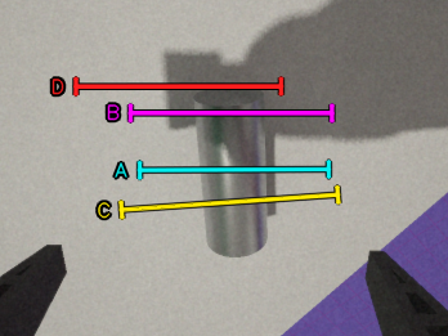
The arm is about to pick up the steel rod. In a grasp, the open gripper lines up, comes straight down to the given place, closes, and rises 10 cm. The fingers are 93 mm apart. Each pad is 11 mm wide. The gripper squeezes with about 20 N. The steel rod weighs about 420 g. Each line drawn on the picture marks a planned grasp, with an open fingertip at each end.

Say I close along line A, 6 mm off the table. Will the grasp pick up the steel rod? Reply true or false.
true
